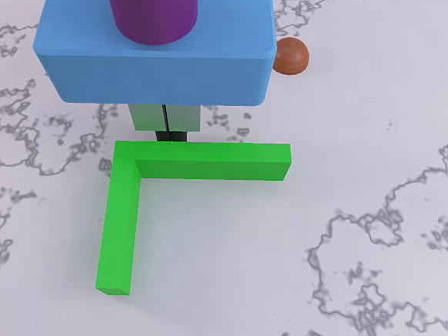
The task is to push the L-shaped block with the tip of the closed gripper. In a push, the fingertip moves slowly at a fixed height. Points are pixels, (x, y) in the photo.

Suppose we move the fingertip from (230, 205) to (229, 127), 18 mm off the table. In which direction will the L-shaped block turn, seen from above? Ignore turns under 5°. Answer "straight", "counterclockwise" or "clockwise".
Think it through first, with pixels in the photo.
In the photo, it goes mostly up.
The center of mass is at (170, 186).
The push's line passes right of the center of mass.
Pushing up, right of the center of mass, turns it counterclockwise.
Answer: counterclockwise
